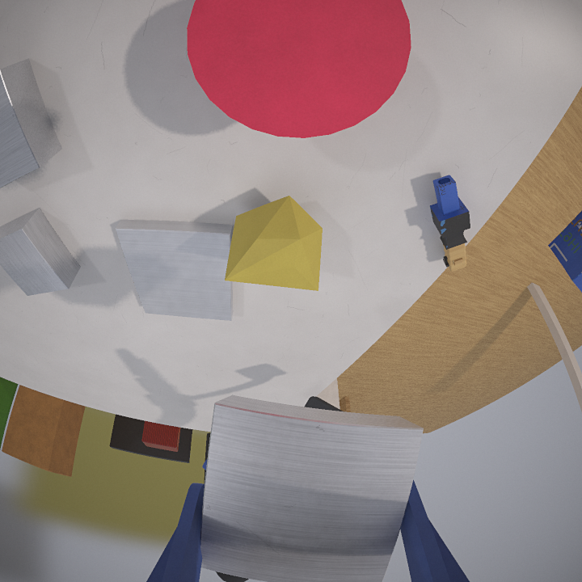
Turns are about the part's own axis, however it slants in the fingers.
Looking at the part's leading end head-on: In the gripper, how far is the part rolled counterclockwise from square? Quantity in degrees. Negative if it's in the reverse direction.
+10
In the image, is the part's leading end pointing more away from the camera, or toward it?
Away
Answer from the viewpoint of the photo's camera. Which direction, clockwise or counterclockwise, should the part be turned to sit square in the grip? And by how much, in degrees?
Counterclockwise, 10°
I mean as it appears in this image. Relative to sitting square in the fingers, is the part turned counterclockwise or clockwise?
Clockwise
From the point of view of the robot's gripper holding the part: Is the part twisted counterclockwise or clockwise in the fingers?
Clockwise
